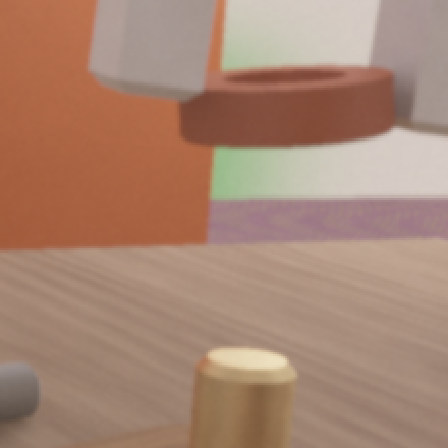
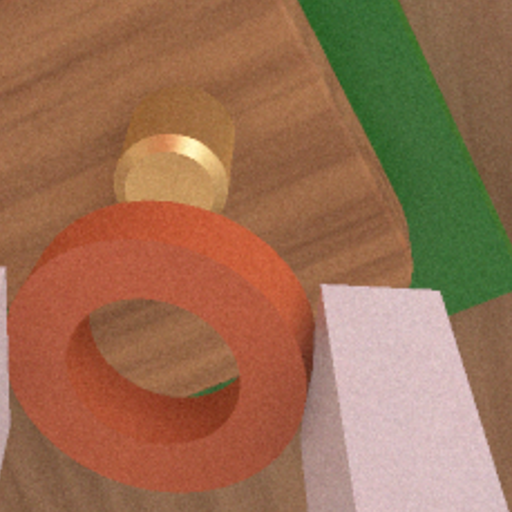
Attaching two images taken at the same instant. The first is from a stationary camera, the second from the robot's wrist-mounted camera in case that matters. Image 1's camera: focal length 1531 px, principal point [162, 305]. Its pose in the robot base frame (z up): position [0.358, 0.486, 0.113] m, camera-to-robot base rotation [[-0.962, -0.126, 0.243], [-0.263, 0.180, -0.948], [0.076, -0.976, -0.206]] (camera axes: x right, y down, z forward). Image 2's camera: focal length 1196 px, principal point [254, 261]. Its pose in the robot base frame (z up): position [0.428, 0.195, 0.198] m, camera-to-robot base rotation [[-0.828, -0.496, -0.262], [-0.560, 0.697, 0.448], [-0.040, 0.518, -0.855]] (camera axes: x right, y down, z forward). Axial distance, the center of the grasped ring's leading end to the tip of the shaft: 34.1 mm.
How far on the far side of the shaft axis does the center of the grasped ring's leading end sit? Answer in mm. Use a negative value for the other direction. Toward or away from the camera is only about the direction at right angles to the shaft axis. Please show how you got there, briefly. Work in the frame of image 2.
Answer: Image 2: leading end at [171, 329], shaft at [169, 192]
Image 1: leading end at [286, 132], shaft at [247, 358]
Let g be the gap along the axis, d the offset away from image 2's camera, and s the offset to the right in image 2
s ≈ 3.3 mm
In image 2 it looks 14.3 mm out along the axis: 0.48 g + 0.88 d - 0.02 s = 14.3
In image 1 it looks 33.8 mm out along the axis: 0.97 g - 0.23 d + 0.05 s = 33.8
Solving: g = 34.1 mm, d = -2.3 mm
So: -2.3
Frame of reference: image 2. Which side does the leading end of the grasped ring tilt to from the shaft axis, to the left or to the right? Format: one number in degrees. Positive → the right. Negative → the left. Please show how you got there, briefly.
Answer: Leading end at [171, 329]
10 mm back along its center line: [147, 385]
If it were straight, that would be at [161, 385]
The difference has a component of 13.1 px to the left
At about 9.98 px/mm, that's 13.1 / 9.98 = 1.3 mm
Its rear end leans asin(1.3 / 10) = 7° that way, so its leading end points to the right
So: 7
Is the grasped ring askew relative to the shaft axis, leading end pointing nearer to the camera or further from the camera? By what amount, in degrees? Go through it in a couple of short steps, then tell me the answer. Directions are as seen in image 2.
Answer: If it were straight, the grasped ring would be seen about 35° from end-on
It's seen about 37° from end-on
Its rear end leans 37 - 35 = 2° further from the camera, so its leading end points nearer to the camera
So: nearer, 2°
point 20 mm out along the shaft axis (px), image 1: [259, 227]
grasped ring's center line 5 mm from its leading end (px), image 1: [285, 98]
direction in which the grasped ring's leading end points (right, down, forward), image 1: [0.05, 0.97, 0.25]
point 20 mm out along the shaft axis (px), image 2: [152, 271]
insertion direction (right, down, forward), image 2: [0.04, -0.52, 0.85]
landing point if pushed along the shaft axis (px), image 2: [197, 182]
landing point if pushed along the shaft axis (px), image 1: [265, 355]
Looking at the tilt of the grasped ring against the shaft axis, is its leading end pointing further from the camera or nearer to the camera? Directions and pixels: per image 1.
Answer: further
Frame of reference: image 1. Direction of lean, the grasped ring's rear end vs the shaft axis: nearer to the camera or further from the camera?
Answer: nearer
